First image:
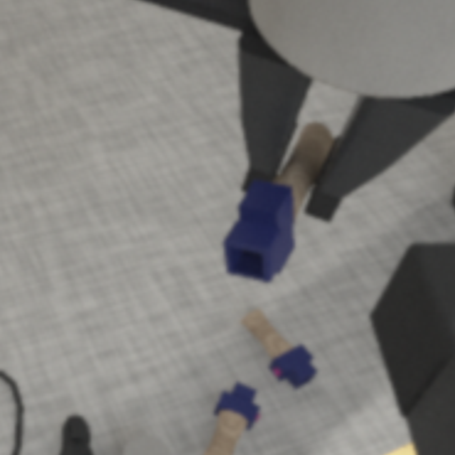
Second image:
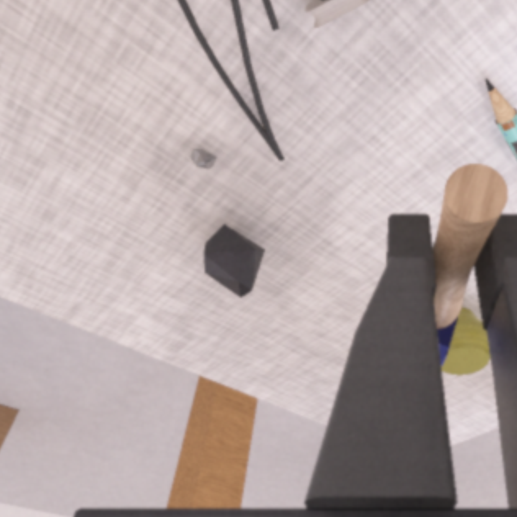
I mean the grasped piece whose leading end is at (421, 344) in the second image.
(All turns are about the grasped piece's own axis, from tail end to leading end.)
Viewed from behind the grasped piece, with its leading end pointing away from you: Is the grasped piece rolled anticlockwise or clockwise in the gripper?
Clockwise

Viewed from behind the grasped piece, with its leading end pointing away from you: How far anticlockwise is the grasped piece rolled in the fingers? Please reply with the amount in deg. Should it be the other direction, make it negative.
-19.4

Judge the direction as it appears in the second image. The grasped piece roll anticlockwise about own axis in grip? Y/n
No

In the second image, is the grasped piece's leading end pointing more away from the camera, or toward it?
Away

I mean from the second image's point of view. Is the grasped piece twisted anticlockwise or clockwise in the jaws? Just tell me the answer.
Clockwise

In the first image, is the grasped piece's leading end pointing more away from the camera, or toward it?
Toward
